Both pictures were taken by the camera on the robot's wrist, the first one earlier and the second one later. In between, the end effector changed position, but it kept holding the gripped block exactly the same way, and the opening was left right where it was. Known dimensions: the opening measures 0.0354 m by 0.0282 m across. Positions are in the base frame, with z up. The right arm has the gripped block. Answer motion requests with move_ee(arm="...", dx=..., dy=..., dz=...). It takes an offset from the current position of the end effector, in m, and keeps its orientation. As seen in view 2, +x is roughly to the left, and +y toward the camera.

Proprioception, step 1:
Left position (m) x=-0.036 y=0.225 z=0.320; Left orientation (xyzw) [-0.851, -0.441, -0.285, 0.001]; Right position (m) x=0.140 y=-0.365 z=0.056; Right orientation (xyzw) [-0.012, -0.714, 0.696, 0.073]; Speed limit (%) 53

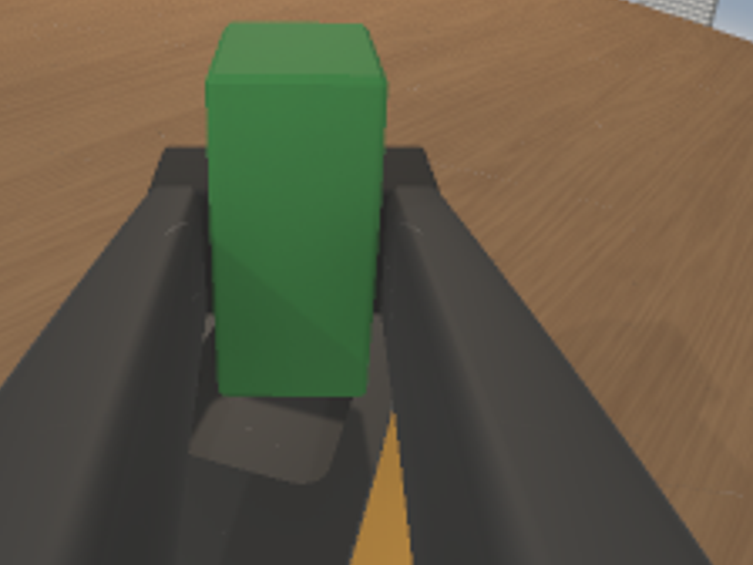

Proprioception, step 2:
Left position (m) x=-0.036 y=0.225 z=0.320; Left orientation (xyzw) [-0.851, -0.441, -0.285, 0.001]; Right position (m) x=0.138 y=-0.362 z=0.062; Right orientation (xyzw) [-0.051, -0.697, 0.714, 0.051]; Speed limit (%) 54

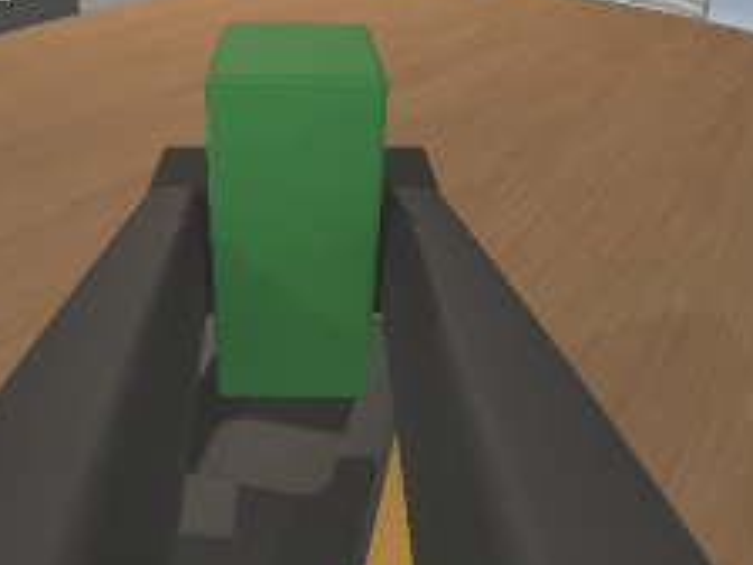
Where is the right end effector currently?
x=0.138 y=-0.362 z=0.062
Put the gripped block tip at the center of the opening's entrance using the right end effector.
move_ee(arm="right", dx=0.004, dy=-0.002, dz=-0.016)
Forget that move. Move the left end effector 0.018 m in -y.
move_ee(arm="left", dx=0.000, dy=-0.018, dz=0.000)
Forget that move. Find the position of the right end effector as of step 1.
x=0.140 y=-0.365 z=0.056
